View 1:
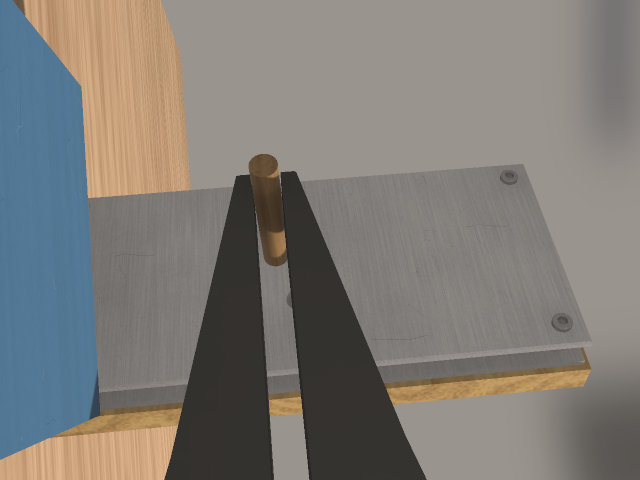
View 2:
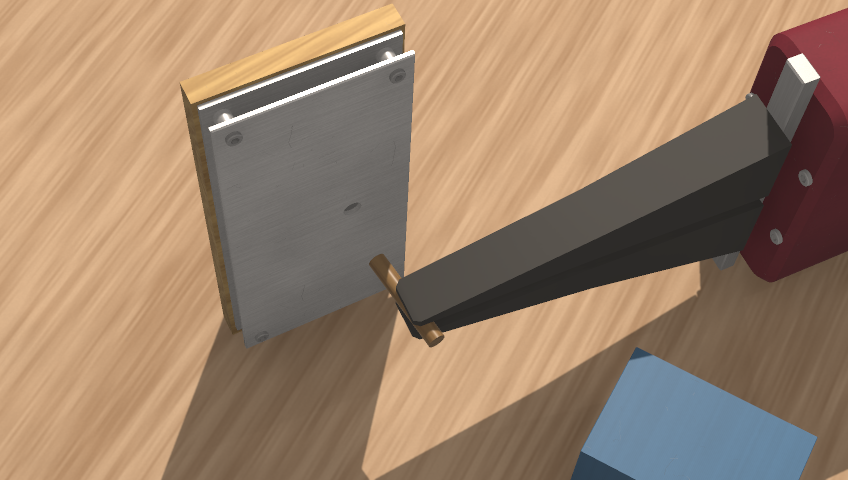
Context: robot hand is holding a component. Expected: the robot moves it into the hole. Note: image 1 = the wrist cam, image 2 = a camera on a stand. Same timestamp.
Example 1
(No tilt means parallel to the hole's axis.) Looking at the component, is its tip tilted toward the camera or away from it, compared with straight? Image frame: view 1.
away

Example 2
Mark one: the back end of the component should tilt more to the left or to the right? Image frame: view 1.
right

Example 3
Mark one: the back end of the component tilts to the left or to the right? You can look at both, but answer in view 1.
left

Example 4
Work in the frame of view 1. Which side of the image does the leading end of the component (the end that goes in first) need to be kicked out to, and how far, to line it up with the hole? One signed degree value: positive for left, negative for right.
2°

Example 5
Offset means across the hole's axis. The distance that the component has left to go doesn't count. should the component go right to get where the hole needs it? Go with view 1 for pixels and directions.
yes

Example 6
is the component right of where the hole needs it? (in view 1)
no
